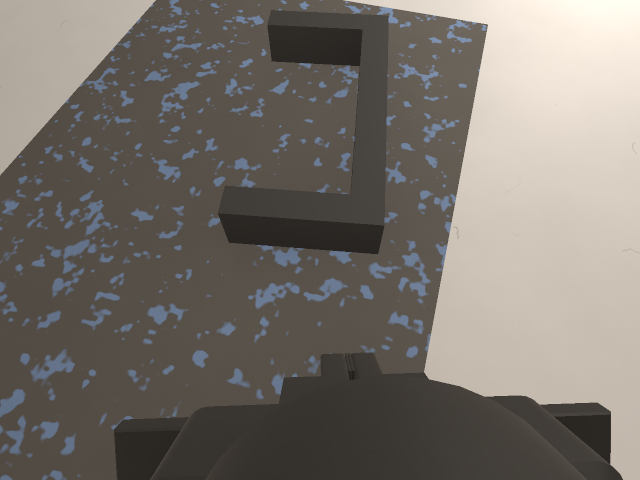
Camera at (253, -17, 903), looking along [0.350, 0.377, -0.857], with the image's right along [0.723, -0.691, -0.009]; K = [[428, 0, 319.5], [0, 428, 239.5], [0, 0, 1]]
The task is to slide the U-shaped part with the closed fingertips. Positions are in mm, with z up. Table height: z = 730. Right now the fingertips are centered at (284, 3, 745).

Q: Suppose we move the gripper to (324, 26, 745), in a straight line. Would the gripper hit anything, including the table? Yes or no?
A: No

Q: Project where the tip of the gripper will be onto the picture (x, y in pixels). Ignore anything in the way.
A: (377, 271)

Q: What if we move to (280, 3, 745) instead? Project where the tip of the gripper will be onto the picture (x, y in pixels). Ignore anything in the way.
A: (339, 388)

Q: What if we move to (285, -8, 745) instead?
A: (372, 401)
